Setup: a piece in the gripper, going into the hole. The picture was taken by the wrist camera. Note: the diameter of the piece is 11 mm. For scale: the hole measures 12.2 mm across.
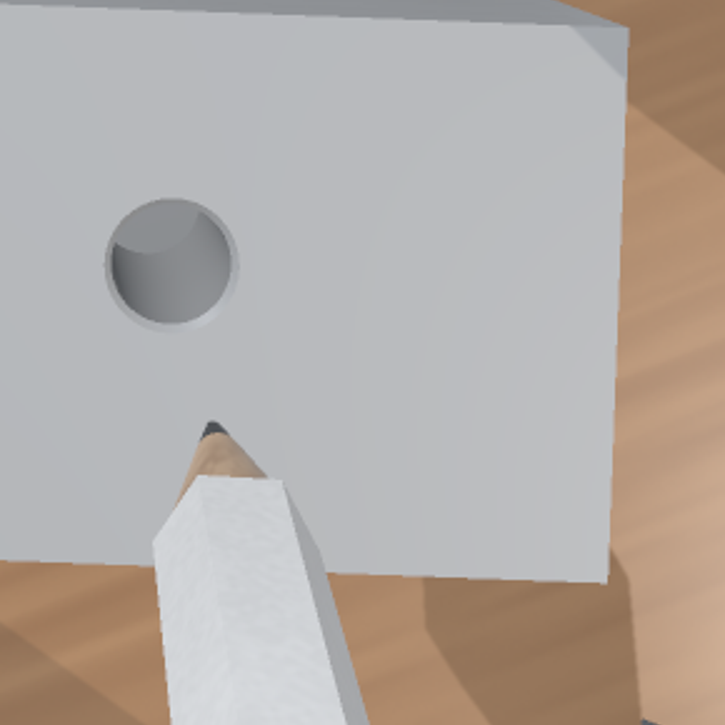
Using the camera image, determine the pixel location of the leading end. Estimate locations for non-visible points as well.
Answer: (213,427)

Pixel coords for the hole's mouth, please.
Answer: (171,265)

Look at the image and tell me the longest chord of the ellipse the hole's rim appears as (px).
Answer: 121 px

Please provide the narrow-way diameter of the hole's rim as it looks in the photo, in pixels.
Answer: 120 px

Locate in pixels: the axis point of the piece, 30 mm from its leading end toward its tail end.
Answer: (260,672)

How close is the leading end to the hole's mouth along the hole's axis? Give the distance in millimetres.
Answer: 41.2 mm

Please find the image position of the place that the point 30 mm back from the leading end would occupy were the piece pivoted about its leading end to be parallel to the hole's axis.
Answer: (282,628)

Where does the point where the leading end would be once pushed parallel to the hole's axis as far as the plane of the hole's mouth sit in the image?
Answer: (158,269)

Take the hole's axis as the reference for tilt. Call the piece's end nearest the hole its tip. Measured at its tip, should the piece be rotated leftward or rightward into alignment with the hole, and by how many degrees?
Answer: Leftward, 4°

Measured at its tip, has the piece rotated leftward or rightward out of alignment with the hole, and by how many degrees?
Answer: Rightward, 4°

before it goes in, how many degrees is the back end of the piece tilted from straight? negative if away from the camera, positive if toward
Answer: -4°

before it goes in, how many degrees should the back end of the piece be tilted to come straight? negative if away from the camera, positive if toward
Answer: +4°
